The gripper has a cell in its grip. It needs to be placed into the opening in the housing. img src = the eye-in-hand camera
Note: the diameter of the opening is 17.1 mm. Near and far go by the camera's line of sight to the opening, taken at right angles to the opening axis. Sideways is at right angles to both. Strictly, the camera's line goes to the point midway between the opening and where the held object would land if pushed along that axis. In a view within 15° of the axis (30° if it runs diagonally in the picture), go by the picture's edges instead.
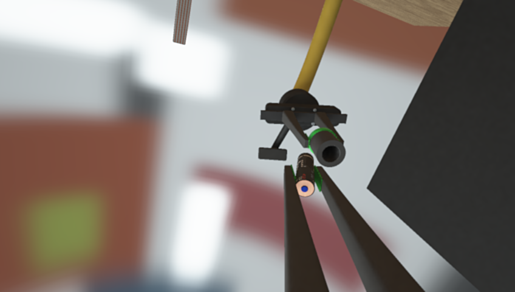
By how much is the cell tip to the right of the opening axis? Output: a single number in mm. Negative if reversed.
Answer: -22.6
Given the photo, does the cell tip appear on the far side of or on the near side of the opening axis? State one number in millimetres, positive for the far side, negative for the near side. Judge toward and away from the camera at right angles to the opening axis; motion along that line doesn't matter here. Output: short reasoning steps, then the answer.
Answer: Tip at (305, 159), opening at (331, 154)
Gap along the axis ≈ 20.8 mm
Pushed straight in, it lands at (301, 151)
Its miss has a component of 16.9 px to the near side
Scale that way ≈ 0.94 px/mm
Offset = 16.9 / 0.94 = 18.0 mm
=> -18.0
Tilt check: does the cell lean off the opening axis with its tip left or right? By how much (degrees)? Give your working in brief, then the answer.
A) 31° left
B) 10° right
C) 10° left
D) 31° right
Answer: Tip at (305, 159)
50 mm back along its center line: (304, 188)
If it were straight, that would be at (318, 188)
The difference has a component of 12.0 px left
At about 1.43 px/mm, that's 12.0 / 1.43 = 8.4 mm
Its back end leans asin(8.4 / 50) = 10° that way, so its tip points right
=> B
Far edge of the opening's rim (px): (335, 160)
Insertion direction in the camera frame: [0.00, -0.35, 0.94]
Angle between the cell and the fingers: 11°
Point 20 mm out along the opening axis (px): (337, 162)
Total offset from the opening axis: 28.9 mm
